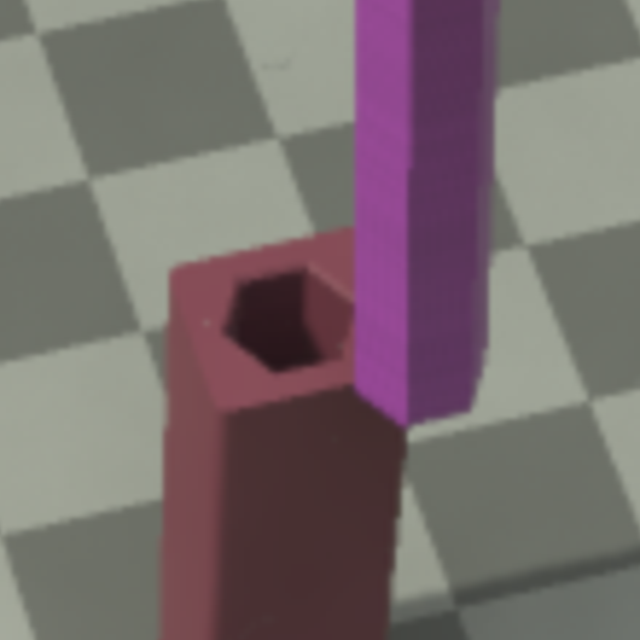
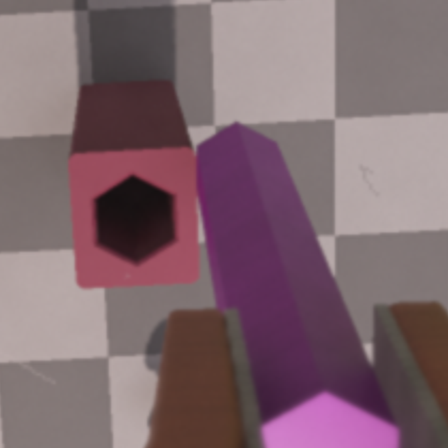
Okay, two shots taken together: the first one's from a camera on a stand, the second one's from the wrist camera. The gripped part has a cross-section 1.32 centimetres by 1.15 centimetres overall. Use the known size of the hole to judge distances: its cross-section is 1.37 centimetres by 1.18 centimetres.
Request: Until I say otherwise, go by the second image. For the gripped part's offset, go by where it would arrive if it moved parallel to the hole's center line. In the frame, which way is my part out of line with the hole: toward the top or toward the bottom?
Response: top
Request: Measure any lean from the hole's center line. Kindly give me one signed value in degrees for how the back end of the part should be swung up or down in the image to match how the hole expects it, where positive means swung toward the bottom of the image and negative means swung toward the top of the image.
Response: -3°
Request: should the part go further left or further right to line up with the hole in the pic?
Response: further left
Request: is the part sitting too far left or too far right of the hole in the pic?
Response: too far right
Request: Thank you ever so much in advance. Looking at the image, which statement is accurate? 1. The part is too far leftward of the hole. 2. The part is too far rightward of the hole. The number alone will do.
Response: 2
